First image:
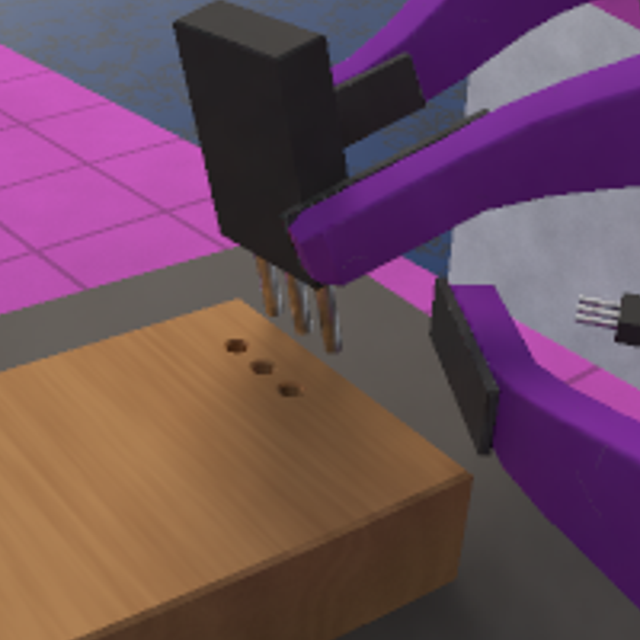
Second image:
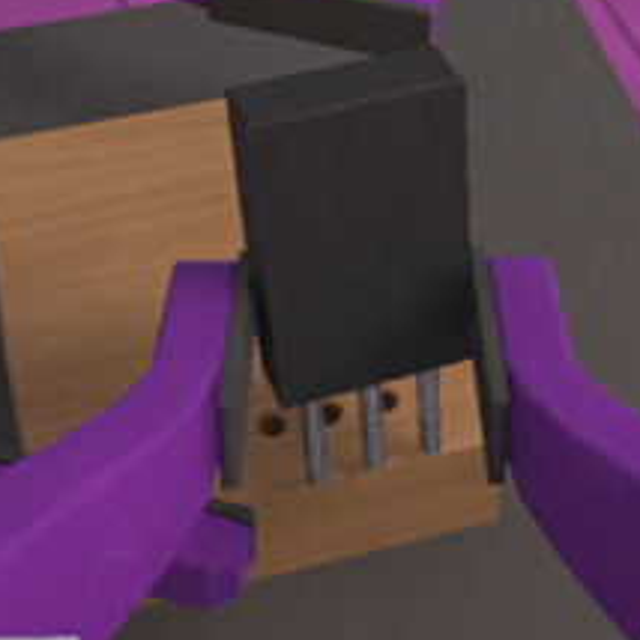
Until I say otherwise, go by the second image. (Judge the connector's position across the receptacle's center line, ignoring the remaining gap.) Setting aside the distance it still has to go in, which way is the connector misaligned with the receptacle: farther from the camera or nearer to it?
Nearer

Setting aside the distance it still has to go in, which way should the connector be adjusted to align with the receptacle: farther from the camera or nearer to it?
Farther

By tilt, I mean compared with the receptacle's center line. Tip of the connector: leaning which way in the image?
Right

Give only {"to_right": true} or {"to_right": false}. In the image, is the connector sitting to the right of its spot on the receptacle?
{"to_right": true}

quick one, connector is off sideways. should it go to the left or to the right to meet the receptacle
to the left

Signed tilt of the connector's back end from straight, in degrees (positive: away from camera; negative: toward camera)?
+13.1°

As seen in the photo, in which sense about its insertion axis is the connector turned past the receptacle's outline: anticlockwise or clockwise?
anticlockwise

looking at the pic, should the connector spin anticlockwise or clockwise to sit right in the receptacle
clockwise

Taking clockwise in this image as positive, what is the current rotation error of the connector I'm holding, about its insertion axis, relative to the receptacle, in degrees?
-3.8°

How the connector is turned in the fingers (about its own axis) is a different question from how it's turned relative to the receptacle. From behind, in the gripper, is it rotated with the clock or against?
against

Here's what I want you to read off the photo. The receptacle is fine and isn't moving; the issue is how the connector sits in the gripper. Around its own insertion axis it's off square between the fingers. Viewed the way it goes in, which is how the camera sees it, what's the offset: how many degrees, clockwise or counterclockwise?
18.3 degrees counterclockwise
